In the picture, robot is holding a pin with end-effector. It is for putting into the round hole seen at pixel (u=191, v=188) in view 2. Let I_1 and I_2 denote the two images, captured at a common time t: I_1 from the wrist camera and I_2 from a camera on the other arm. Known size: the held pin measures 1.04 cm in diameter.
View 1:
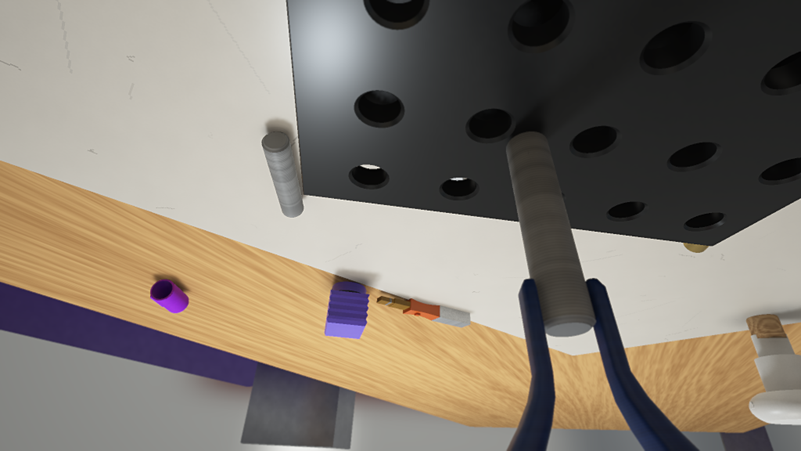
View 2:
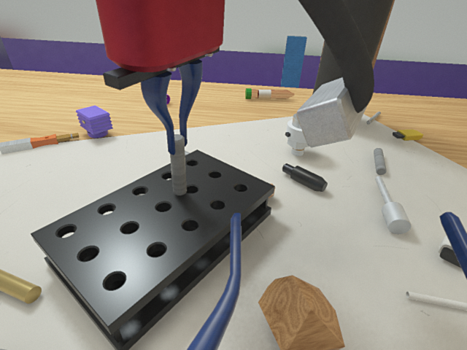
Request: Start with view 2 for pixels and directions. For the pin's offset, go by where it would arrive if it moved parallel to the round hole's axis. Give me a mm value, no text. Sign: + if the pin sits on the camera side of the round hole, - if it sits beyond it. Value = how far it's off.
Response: 4.9
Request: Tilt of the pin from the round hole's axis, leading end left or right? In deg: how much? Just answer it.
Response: 1 degree left
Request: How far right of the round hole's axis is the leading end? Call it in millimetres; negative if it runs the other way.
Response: -9.2
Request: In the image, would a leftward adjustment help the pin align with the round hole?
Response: No
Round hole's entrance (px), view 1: [490, 126]
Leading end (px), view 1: [525, 143]
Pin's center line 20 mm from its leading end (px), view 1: [539, 205]
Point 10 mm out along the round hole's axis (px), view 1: [492, 157]
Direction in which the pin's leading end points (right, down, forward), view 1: [0.01, -0.83, 0.56]
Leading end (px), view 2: [179, 191]
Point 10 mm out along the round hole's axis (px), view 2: [190, 178]
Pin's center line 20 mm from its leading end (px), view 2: [178, 171]
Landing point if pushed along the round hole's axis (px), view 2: [180, 193]
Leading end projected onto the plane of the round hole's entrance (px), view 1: [525, 138]
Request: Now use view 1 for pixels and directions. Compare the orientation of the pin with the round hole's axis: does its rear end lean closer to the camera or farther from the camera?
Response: Closer
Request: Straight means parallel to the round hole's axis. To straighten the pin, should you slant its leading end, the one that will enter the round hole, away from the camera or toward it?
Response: toward
